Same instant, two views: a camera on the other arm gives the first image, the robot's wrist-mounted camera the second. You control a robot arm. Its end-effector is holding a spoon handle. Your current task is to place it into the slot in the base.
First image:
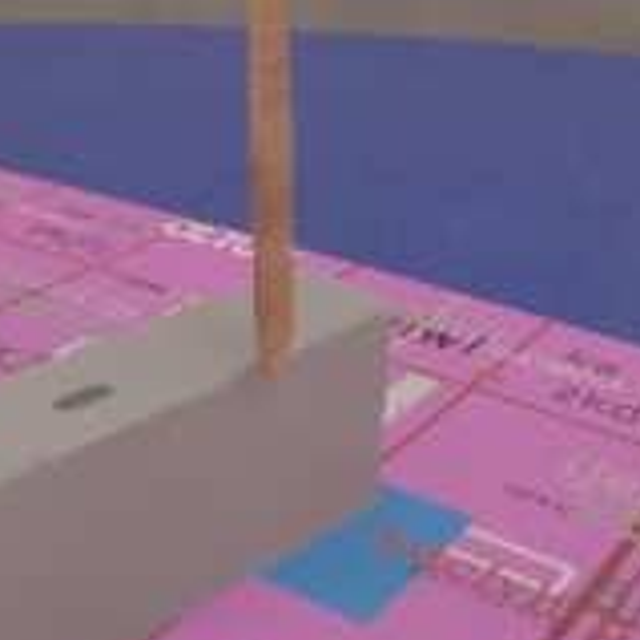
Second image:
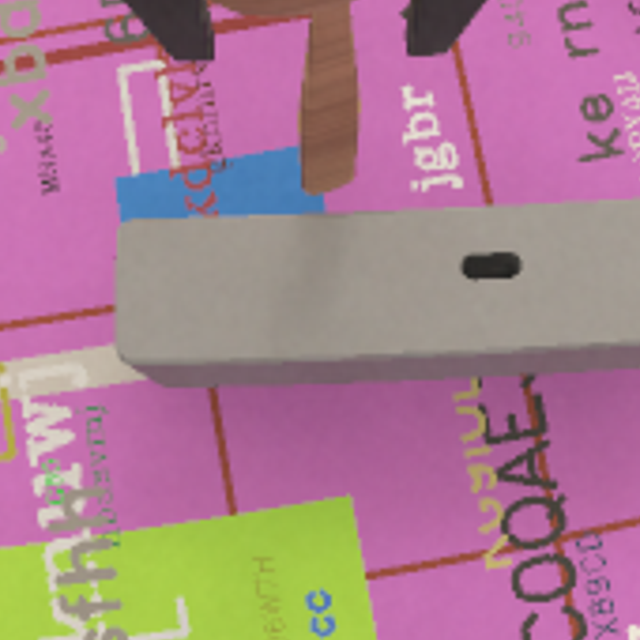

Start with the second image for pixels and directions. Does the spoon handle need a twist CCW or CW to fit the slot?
It needs a 17° twist CW.
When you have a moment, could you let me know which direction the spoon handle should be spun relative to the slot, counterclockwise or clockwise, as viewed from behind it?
Clockwise
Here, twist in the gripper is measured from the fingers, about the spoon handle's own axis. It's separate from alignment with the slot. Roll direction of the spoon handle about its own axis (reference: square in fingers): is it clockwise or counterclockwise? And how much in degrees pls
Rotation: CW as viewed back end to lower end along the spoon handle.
17° counterclockwise
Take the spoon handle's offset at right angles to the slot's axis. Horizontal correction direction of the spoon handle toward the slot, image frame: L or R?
R
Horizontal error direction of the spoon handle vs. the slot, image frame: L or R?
L
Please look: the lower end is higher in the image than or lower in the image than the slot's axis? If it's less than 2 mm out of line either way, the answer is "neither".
higher
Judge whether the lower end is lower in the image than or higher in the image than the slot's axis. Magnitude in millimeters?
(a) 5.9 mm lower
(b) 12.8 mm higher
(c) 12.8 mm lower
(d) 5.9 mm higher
b
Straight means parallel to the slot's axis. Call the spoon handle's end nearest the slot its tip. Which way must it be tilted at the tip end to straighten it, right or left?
right
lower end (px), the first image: (274, 369)
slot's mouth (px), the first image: (82, 397)
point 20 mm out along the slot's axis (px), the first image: (74, 264)
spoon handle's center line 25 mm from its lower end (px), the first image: (272, 205)
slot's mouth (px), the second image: (491, 266)
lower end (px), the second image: (328, 185)
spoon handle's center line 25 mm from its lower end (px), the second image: (328, 143)
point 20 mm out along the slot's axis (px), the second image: (501, 241)
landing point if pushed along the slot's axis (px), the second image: (328, 187)
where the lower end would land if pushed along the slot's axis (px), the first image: (274, 374)
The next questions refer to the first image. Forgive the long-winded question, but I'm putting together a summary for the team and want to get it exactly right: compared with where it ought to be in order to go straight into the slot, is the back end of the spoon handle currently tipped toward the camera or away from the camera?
Toward
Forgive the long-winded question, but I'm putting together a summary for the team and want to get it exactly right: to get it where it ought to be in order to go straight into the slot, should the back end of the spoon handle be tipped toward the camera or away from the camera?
Away
